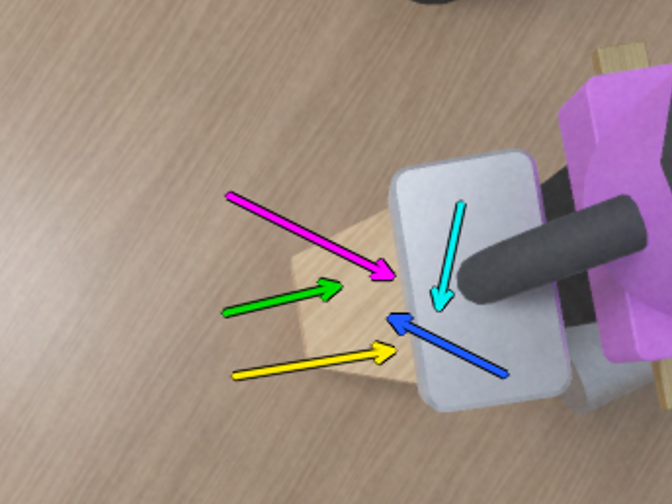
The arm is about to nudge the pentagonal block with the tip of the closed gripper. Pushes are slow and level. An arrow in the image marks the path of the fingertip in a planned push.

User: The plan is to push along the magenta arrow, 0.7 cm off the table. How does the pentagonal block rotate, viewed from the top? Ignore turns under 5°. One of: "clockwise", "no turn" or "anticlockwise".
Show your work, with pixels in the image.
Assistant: The push goes from (229, 195) to (390, 276).
In the image, it goes mostly right.
The center of mass is at (371, 303).
The push's line passes above the center of mass.
Pushing right, above the center of mass, turns it clockwise.
Answer: clockwise
